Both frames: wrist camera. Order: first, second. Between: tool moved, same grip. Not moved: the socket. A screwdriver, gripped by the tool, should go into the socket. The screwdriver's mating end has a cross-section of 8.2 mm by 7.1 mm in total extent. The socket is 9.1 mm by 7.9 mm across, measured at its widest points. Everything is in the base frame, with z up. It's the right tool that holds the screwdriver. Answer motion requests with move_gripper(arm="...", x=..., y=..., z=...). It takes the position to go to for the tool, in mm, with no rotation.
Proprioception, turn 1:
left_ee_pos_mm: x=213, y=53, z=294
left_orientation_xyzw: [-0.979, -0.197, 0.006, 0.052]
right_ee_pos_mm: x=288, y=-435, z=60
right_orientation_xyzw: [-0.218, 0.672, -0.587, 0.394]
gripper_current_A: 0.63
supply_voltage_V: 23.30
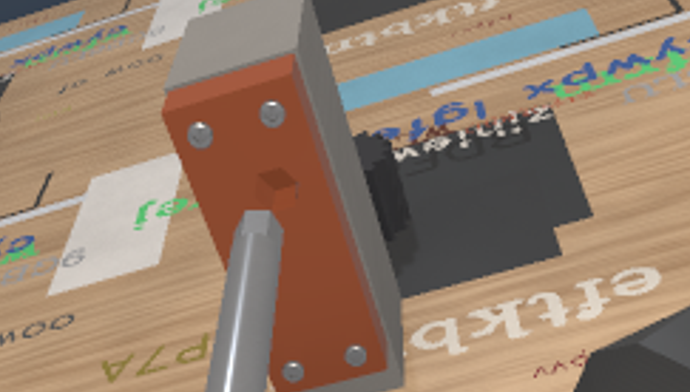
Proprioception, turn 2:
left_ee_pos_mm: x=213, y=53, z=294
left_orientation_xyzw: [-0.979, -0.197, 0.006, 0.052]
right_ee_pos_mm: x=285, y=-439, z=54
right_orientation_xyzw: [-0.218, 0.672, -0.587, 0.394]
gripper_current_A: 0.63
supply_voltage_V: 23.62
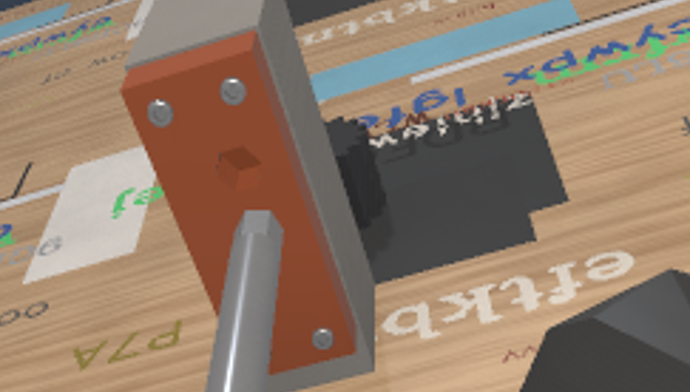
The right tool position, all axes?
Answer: x=285, y=-439, z=54
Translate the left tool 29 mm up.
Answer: move_gripper(arm="left", x=213, y=53, z=323)
